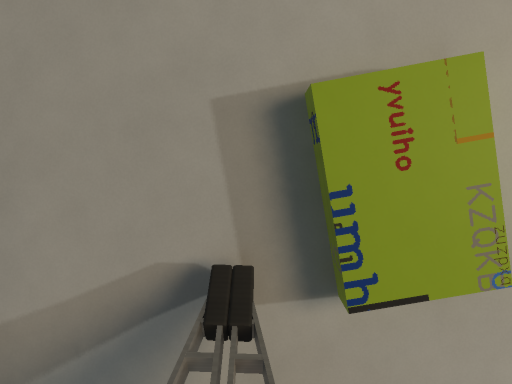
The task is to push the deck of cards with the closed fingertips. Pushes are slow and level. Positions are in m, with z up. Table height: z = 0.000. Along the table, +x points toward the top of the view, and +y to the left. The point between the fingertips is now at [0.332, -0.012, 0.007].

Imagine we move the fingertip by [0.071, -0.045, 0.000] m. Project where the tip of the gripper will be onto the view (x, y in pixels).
[354, 90]

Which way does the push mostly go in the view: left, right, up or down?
up

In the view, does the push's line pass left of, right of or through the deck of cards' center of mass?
Left of it

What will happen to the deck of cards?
It slides, and turns clockwise by about 30° (seen from above).

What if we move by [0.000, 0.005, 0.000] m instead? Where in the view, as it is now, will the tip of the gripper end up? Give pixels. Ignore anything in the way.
[220, 273]

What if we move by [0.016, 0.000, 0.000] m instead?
[233, 234]

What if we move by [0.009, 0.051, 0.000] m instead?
[103, 250]
